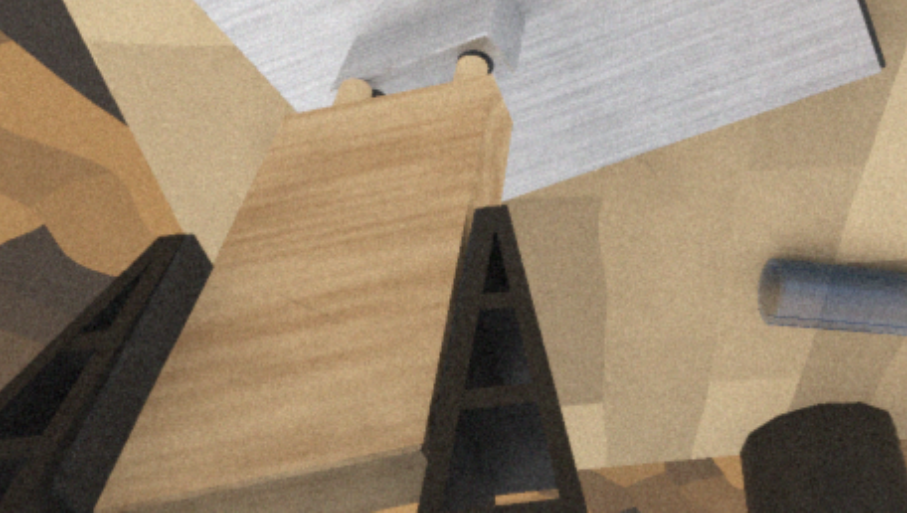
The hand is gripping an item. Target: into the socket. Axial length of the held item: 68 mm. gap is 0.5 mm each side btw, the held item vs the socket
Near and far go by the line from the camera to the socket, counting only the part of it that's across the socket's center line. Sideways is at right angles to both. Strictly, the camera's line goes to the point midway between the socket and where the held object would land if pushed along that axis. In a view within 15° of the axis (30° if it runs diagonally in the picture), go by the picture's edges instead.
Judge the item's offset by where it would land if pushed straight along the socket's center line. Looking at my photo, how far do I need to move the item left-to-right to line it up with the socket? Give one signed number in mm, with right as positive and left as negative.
+1.5 mm
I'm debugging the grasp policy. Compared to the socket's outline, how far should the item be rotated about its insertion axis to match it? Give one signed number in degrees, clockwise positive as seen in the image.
-11°
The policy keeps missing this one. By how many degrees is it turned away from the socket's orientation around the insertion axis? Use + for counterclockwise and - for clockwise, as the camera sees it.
-11°
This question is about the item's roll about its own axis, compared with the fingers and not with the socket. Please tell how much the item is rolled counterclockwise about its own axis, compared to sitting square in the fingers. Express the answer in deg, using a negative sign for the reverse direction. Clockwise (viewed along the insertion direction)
8
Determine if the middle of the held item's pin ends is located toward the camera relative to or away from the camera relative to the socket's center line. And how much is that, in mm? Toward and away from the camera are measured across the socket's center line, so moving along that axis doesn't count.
toward, 1.3 mm
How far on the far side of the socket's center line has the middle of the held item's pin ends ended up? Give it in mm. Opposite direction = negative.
-1.3
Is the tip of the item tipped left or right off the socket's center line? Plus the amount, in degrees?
left, 1°
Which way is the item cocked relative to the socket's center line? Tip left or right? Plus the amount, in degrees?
left, 1°
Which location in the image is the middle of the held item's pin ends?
x=414, y=76
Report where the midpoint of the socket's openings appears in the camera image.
x=423, y=83
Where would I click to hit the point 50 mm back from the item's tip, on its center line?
x=332, y=341
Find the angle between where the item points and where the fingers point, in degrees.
1°
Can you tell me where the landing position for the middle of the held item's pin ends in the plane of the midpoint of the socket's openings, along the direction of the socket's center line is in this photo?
x=415, y=75
